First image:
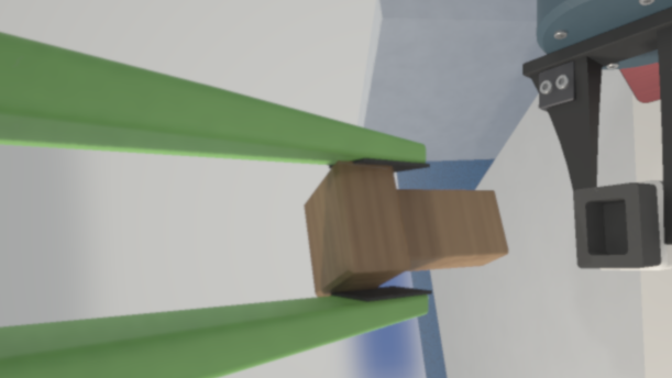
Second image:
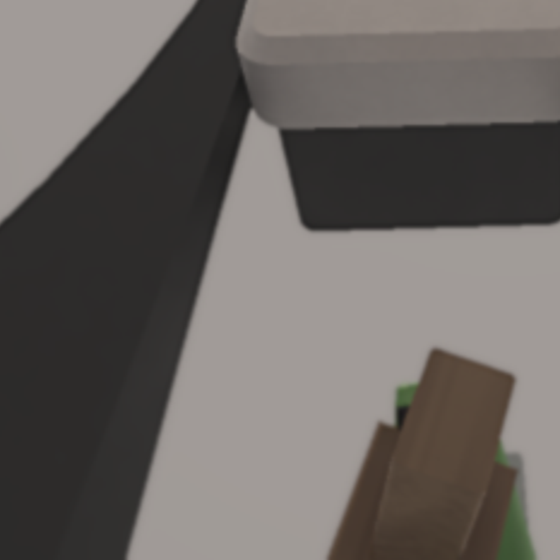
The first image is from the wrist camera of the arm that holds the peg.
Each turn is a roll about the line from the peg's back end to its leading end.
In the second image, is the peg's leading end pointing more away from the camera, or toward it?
toward
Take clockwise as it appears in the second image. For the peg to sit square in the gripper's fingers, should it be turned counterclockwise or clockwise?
counterclockwise
